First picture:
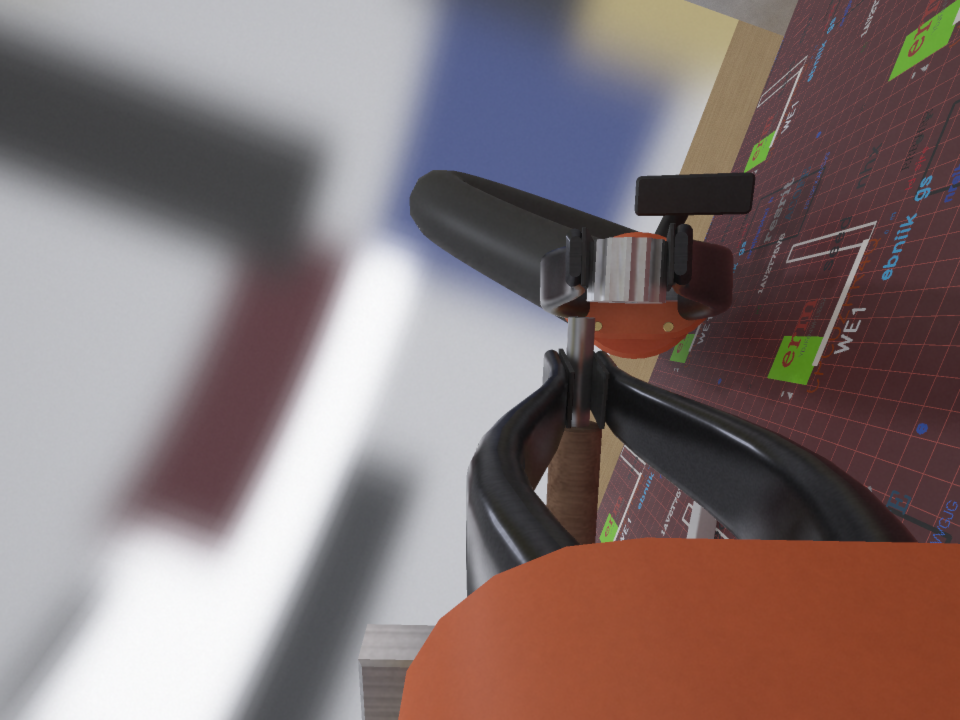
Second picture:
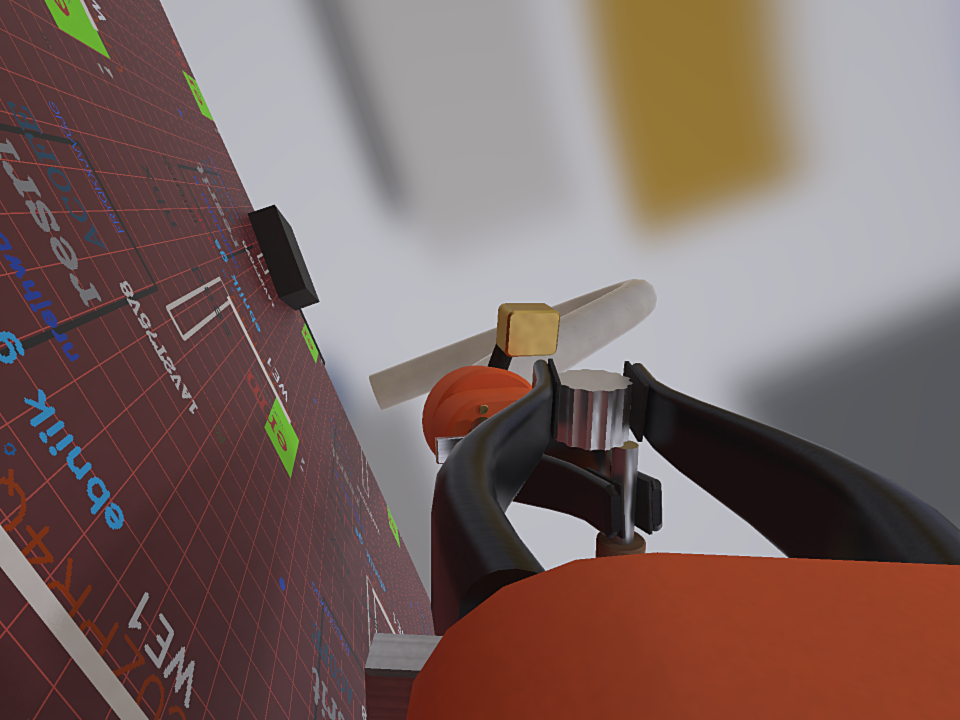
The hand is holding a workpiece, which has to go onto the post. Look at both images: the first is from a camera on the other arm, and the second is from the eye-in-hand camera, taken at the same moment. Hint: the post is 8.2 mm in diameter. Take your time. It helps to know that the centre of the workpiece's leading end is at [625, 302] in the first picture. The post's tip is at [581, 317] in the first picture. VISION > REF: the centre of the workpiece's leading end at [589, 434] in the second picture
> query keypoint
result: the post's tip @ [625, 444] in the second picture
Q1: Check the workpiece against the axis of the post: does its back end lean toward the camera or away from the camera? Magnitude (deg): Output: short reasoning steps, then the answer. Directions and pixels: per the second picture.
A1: If it were straight, the workpiece would be seen about 70° from end-on
It's seen about 68° from end-on
Its back end leans 70 - 68 = 2° toward the camera, so its leading end points away from the camera
Answer: toward, 2°

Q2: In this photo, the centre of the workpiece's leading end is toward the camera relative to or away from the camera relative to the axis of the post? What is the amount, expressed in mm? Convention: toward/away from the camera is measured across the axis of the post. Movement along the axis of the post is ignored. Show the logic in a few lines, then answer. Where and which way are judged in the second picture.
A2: The second picture: leading end at [589, 434], post at [625, 444]
The first picture: leading end at [625, 302], post at [581, 317]
Let g be the gap along the axis, d the offset away from the second picture's camera, and s the offset to the right in the second picture
s ≈ -11.1 mm
In the second picture it looks 2.0 mm out along the axis: 0.94 g + 0.35 d + 0.01 s = 2.0
In the first picture it looks 5.2 mm out along the axis: 1.0 g - 0.04 d + 0.01 s = 5.2
Solving: g = 5.0 mm, d = -7.4 mm
Answer: toward, 7.4 mm

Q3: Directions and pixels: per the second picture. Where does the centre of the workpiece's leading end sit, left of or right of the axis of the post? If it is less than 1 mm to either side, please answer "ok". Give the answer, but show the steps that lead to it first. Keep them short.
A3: Leading end at [589, 434], post at [625, 444]
Gap along the axis ≈ 5.0 mm
Pushed straight on, it lands at [589, 450]
Its miss has a component of 36.1 px left
Scale that way ≈ 3.25 px/mm
Offset = 36.1 / 3.25 = 11.1 mm
Answer: left
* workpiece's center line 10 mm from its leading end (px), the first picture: [627, 269]
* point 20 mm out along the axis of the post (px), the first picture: [585, 250]
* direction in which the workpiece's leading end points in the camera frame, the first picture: [-0.03, 1.00, 0.08]
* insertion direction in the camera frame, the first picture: [-0.03, 0.99, 0.13]
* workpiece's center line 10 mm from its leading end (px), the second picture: [591, 404]
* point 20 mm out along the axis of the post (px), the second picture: [628, 383]
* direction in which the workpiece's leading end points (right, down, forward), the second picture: [0.00, 0.97, 0.26]
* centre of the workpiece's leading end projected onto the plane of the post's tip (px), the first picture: [624, 318]
